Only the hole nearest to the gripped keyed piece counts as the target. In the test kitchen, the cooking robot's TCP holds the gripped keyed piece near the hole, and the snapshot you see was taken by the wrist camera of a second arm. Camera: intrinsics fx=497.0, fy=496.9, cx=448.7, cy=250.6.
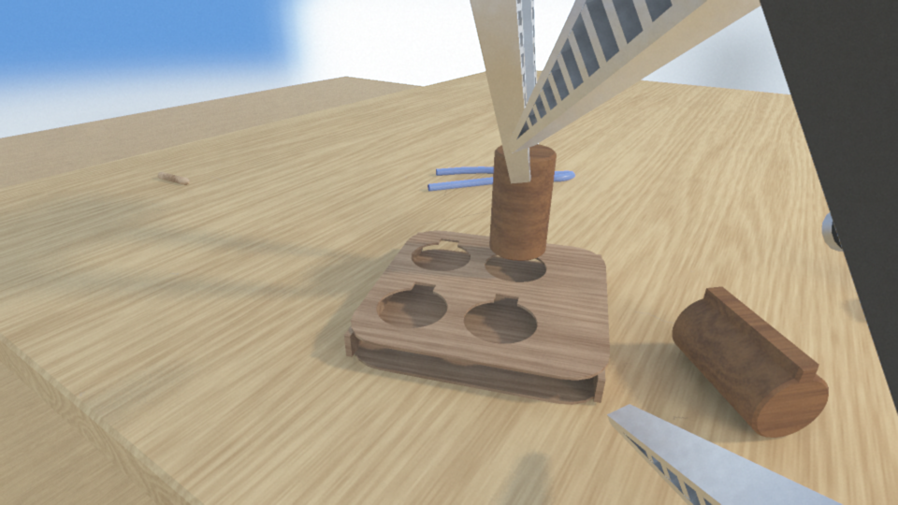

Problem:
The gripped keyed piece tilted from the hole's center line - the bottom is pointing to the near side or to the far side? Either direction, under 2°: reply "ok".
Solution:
ok
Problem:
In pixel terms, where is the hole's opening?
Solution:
(515, 266)
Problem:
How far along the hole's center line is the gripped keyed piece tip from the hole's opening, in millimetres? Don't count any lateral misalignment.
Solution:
11.6 mm
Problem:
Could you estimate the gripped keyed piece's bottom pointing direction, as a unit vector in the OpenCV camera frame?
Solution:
[-0.01, 0.88, 0.47]
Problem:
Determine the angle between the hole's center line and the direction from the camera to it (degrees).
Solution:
61
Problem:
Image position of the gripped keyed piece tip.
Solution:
(517, 248)
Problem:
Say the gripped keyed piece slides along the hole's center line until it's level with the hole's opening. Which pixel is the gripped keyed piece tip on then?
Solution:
(515, 266)
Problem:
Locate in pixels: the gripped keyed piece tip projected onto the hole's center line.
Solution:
(517, 248)
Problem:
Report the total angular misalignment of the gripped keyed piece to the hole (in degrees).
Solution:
0
